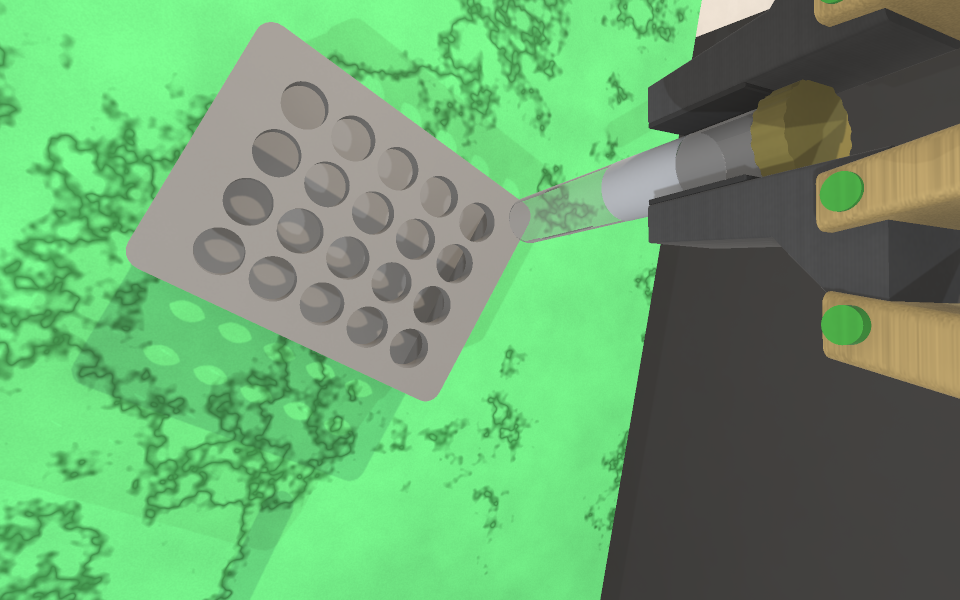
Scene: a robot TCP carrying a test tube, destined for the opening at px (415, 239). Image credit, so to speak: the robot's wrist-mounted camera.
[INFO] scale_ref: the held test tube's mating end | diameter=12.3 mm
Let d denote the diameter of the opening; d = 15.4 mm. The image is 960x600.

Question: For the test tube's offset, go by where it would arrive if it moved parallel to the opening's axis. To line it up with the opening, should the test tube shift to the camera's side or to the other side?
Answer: the camera's side
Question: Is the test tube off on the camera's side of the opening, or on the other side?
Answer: the other side
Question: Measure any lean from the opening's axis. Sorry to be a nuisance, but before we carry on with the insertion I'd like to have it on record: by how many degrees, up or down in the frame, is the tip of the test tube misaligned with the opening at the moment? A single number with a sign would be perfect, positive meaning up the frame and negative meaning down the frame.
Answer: -9°
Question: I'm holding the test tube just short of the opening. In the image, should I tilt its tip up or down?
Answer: Up
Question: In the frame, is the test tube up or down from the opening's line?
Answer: It's up from the line in the frame.
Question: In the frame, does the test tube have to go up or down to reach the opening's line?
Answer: It has to go down in the frame.
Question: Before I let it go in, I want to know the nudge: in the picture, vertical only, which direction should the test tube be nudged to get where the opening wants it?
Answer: Down
